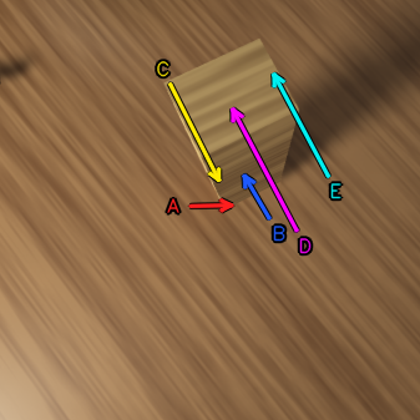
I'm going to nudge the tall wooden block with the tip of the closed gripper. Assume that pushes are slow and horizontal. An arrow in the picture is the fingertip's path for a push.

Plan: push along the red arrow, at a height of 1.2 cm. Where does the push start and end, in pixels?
From (190, 206) to (231, 205)

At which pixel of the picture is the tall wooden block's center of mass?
(237, 145)

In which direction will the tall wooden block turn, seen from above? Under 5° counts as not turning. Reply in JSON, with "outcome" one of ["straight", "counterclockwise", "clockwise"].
{"outcome": "counterclockwise"}
